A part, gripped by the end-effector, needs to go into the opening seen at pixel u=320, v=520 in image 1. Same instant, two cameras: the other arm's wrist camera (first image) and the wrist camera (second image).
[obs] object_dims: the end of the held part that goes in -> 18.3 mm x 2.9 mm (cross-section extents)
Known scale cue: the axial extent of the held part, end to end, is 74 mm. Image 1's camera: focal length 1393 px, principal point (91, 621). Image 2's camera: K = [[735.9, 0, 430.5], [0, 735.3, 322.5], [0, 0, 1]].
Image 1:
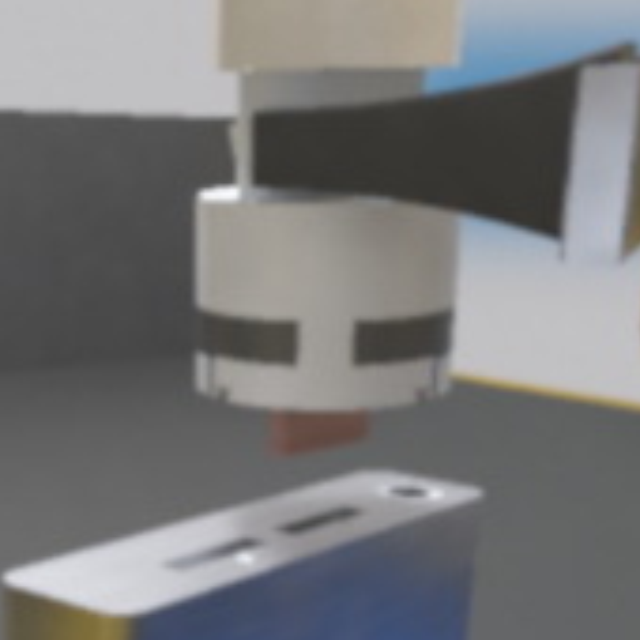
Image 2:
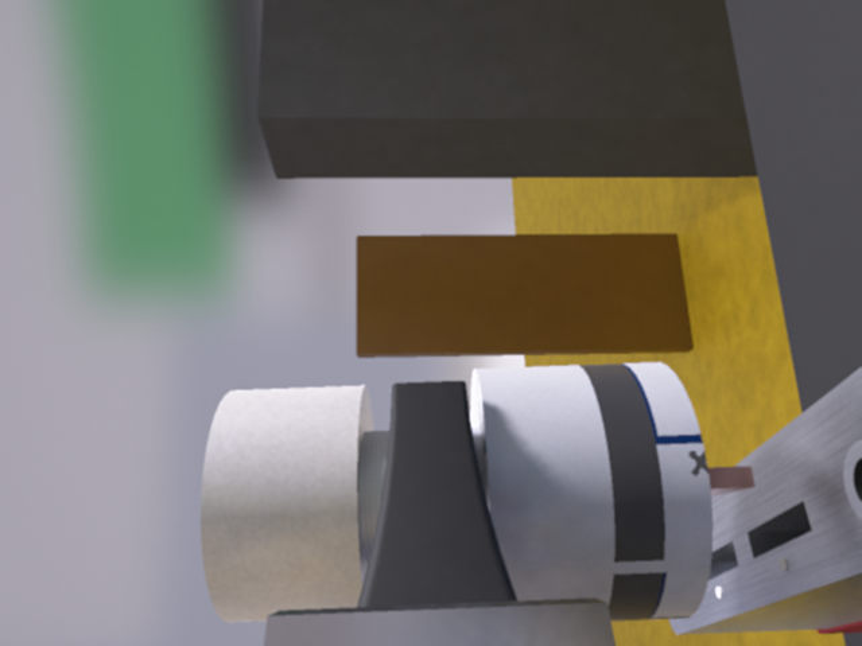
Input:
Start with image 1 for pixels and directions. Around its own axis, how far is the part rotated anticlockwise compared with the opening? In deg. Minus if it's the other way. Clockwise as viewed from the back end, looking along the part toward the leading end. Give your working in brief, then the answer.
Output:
Across its leading end, its midline runs from (313, 445) to (326, 449)
Matched to the opening, that would run from (311, 446) to (327, 448)
So it's rolled about 11° clockwise
Answer: -11
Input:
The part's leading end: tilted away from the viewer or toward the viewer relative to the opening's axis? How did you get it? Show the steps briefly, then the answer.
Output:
If it were straight, the part would be seen about 79° from end-on
It's seen about 76° from end-on
Its back end leans 79 - 76 = 3° toward the viewer, so its leading end points away from the viewer
Answer: Away
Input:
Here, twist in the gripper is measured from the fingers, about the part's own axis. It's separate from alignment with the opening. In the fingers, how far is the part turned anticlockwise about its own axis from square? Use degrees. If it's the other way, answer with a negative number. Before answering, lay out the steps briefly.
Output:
Across its leading end, its midline runs from (313, 445) to (326, 449)
Square in the fingers, that would run from (310, 446) to (328, 448)
So it's rolled about 26° clockwise
Answer: -26
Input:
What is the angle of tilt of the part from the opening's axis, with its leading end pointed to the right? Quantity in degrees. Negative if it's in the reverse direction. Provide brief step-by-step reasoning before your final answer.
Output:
Leading end at (319, 447)
50 mm back along its center line: (333, 100)
If it were straight, that would be at (344, 100)
The difference has a component of 10.6 px to the left
At about 7.16 px/mm, that's 10.6 / 7.16 = 1.5 mm
Its back end leans asin(1.5 / 50) = 2° that way, so its leading end points to the right
Answer: +2
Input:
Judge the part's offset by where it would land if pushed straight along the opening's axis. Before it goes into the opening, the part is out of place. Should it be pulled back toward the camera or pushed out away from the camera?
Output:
Pulled back
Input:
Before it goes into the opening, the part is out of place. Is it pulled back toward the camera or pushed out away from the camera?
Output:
Pushed out
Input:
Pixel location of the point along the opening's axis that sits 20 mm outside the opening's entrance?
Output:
(329, 386)
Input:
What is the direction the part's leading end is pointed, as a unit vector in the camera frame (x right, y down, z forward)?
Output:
[0.02, 0.93, 0.36]
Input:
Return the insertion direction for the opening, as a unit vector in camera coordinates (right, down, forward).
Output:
[-0.02, 0.95, 0.32]
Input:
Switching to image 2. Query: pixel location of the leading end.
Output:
(729, 483)
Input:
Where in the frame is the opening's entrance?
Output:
(776, 531)
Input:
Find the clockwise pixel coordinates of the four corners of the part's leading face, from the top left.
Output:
(707, 480), (751, 466), (755, 486), (710, 497)
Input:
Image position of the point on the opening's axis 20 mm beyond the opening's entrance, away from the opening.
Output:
(650, 535)
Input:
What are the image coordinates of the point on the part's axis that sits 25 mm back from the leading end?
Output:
(562, 489)
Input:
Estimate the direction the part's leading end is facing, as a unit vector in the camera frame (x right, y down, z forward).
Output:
[1.00, -0.04, 0.01]
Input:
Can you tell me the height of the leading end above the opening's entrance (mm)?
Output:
9.1
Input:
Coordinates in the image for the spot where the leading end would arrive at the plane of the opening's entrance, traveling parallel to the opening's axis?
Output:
(788, 481)
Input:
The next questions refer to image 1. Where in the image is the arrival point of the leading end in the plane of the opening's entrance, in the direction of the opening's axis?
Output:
(315, 505)
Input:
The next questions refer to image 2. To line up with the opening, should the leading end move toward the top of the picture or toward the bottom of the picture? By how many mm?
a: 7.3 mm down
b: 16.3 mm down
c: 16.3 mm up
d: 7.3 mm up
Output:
a
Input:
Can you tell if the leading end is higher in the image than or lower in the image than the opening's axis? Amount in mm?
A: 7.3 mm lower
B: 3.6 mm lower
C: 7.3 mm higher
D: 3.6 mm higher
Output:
C
